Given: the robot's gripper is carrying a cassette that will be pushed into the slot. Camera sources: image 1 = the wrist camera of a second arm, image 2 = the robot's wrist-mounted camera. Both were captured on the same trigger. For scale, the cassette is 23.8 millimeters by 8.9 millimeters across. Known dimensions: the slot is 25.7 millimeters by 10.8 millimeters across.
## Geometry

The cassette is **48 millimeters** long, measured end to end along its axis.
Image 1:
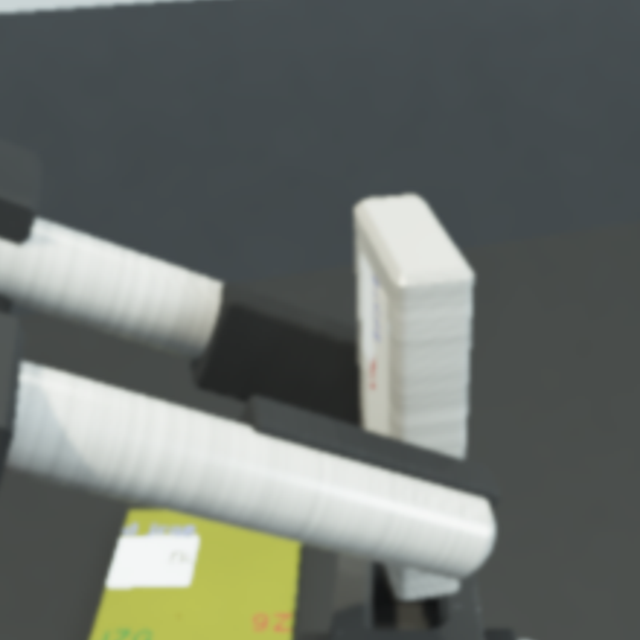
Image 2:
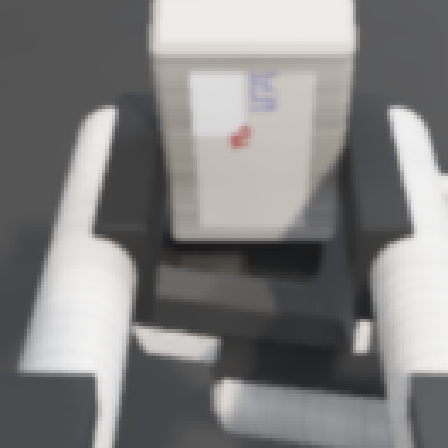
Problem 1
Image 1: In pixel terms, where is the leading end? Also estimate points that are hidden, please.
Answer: (409, 549)
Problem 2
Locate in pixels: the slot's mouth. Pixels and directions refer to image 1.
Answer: (405, 580)
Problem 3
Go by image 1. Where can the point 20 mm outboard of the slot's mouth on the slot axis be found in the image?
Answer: (402, 461)
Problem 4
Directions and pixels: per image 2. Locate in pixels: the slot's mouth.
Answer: (239, 240)
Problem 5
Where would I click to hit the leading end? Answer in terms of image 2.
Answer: (252, 215)
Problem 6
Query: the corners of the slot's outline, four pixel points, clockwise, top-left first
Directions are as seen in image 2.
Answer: (170, 201), (326, 219), (313, 283), (152, 262)
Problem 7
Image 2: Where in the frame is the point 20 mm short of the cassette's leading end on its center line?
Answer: (252, 144)
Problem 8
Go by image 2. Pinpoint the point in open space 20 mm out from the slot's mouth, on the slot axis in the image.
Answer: (213, 173)
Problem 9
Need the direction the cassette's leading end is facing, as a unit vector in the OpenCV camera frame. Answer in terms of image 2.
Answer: [0.01, 0.62, 0.79]
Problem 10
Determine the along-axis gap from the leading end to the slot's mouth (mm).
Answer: 7 mm
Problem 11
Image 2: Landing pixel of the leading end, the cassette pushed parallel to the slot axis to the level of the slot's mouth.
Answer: (261, 239)
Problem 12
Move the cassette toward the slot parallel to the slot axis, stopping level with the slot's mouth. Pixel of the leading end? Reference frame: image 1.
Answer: (409, 592)
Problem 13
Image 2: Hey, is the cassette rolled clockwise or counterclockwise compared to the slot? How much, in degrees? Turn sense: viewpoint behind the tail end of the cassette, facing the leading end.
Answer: counterclockwise, 12.8°
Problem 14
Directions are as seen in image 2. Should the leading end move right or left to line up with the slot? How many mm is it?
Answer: left, 3 mm
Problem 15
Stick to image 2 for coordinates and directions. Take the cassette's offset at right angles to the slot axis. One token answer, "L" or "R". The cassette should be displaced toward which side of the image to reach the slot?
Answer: L
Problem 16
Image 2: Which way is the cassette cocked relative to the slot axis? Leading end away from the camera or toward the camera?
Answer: away
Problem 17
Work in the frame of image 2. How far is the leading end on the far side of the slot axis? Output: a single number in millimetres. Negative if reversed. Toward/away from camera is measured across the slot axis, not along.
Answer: -1
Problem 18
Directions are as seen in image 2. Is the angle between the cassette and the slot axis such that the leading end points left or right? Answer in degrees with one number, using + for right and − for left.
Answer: -9.2
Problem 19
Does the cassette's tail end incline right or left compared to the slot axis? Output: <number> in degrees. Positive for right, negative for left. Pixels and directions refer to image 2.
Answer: +9.2
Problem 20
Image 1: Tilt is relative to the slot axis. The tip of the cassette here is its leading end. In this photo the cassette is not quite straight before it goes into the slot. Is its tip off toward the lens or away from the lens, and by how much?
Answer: Away from the lens, 10.1°
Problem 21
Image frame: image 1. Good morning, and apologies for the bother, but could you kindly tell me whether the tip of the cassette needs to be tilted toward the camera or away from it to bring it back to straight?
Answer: Toward
